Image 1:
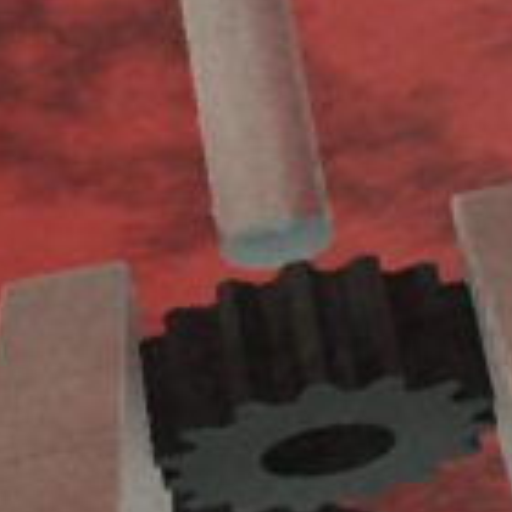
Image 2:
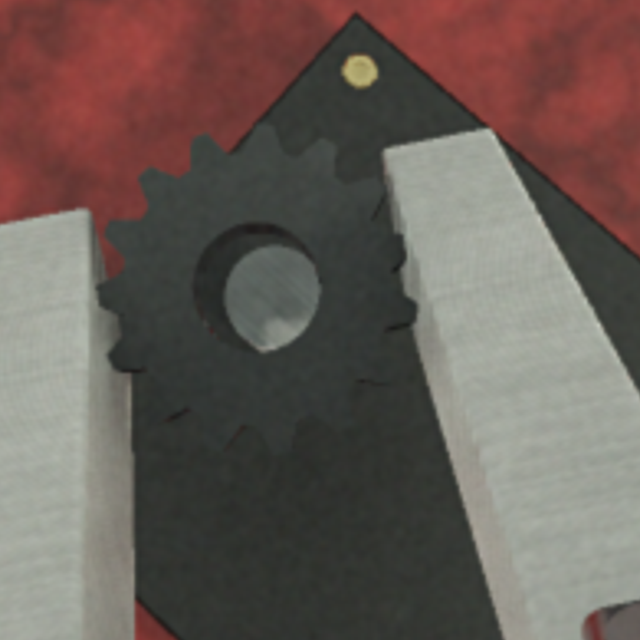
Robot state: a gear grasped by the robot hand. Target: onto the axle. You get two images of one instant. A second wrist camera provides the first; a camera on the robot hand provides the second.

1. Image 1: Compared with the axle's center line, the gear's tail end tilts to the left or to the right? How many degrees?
0.0°
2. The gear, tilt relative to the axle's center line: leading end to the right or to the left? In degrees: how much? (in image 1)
0.0°
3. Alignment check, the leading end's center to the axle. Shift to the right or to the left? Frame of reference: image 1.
left
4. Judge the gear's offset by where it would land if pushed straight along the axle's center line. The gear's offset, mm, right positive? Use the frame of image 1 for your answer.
1 mm
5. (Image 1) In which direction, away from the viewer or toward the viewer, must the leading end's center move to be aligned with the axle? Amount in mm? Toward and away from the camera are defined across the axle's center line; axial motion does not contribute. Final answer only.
0 mm
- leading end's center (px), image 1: [307, 334]
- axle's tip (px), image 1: [277, 242]
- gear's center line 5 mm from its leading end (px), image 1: [318, 397]
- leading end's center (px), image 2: [260, 293]
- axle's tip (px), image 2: [274, 296]
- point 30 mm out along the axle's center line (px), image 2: [263, 270]
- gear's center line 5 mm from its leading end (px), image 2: [258, 289]
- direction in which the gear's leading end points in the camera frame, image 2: [0.02, 0.24, 0.97]
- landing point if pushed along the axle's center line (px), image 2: [263, 299]
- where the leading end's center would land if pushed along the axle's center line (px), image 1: [290, 239]
